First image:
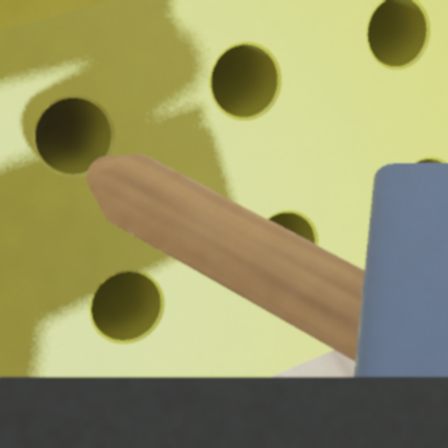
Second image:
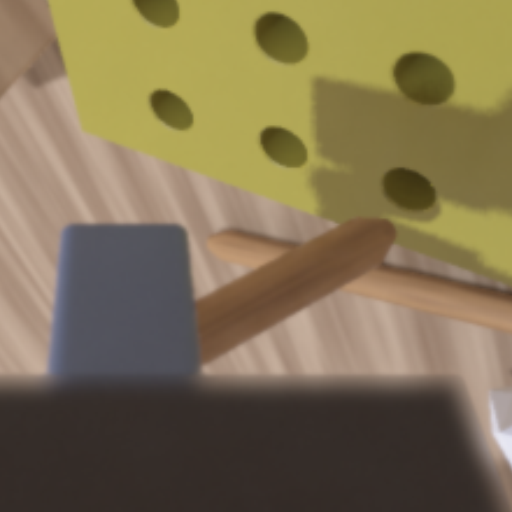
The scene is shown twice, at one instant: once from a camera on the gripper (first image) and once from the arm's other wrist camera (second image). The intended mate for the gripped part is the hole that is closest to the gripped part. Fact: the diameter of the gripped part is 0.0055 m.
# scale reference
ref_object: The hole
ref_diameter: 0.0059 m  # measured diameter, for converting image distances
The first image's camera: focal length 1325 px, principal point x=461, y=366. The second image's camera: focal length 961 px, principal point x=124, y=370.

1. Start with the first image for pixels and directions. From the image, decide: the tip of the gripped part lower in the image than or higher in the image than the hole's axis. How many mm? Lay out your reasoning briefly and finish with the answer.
Tip at x=101, y=173, hole at x=74, y=136
Gap along the axis ≈ 6.9 mm
Pushed straight in, it lands at x=71, y=154
Its miss has a component of 17.4 px toward the bottom of the picture
Scale that way ≈ 12.88 px/mm
Offset = 17.4 / 12.88 = 1.4 mm
=> Lower, 1.4 mm
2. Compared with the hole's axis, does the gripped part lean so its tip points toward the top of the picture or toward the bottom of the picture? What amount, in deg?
Up, 12 degrees
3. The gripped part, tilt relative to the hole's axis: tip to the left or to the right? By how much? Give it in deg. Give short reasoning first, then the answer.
Tip at x=101, y=173
20 mm back along its center line: x=299, y=282
If it were straight, that would be at x=209, y=243
The difference has a component of 98.8 px to the right
At about 14.61 px/mm, that's 98.8 / 14.61 = 6.8 mm
Its tail end leans asin(6.8 / 20) = 20° that way, so its tip points to the left
=> Left, 20 degrees
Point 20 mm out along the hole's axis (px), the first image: x=171, y=195
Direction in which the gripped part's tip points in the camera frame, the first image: [-0.78, -0.43, 0.46]
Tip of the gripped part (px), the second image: x=385, y=231
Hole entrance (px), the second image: x=408, y=191
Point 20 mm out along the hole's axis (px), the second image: x=319, y=331
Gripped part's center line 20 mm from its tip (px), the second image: x=241, y=309
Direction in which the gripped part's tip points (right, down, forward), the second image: [0.78, -0.43, 0.46]
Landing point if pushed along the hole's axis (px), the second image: x=415, y=184
